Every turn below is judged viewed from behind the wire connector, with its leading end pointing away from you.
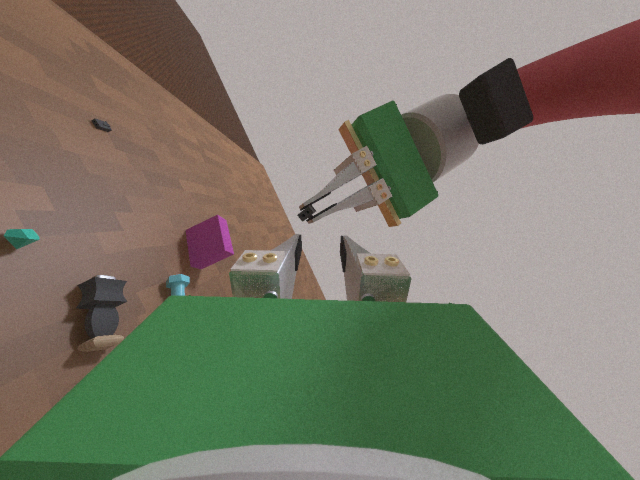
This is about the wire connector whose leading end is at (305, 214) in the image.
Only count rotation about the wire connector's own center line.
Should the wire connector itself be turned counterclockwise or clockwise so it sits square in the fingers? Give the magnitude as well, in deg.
counterclockwise, 8.2 degrees

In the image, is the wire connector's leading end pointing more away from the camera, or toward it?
toward
